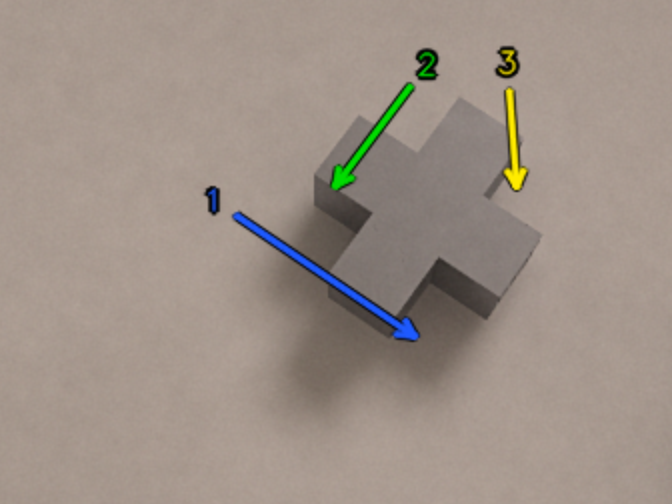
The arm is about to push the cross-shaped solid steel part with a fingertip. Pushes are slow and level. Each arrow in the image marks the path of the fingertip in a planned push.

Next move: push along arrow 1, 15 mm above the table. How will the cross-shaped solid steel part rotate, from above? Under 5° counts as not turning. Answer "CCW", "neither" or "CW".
CCW
